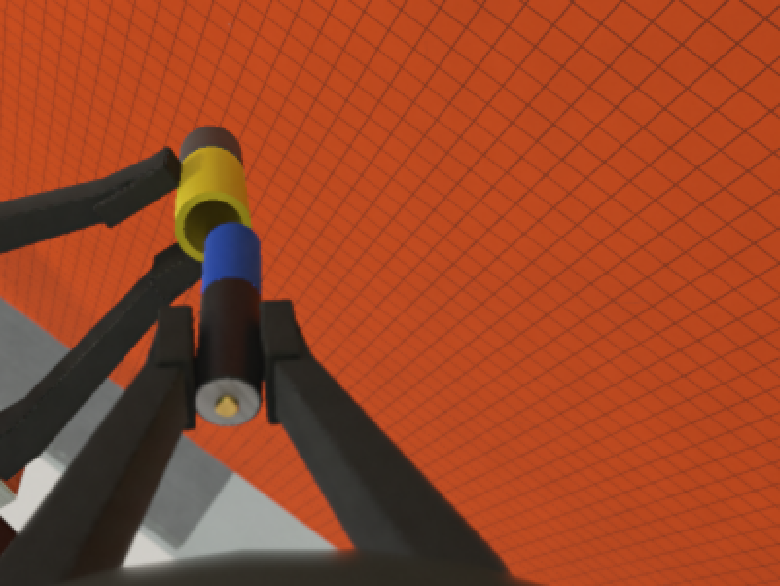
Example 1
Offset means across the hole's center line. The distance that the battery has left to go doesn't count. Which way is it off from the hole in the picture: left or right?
Right
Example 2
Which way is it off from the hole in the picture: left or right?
Right
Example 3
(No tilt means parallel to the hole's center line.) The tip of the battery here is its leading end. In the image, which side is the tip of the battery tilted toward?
Right
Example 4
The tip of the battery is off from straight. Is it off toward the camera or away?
toward
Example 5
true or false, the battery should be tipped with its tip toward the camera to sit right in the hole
false
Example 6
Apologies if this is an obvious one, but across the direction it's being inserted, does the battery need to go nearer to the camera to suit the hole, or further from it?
nearer
